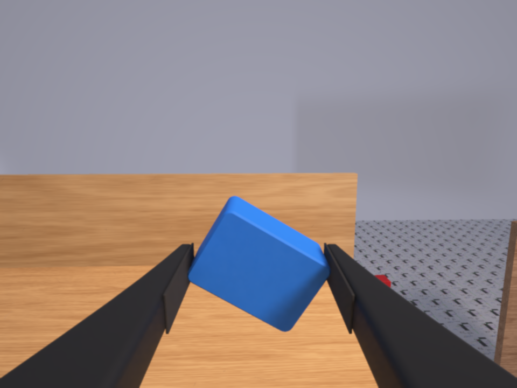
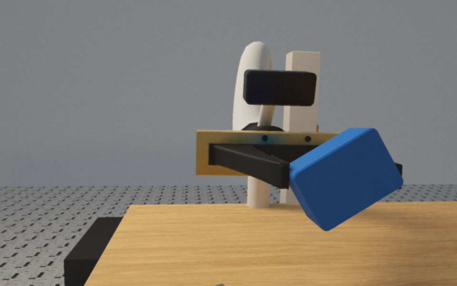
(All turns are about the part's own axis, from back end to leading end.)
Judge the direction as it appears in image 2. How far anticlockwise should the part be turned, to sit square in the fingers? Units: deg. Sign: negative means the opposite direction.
-31
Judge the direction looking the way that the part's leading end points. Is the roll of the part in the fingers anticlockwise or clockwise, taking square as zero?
Clockwise
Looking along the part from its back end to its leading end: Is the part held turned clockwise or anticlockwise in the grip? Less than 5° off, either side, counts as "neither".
Clockwise
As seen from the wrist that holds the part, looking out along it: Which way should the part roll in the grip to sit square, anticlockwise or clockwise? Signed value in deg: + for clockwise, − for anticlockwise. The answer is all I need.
-31
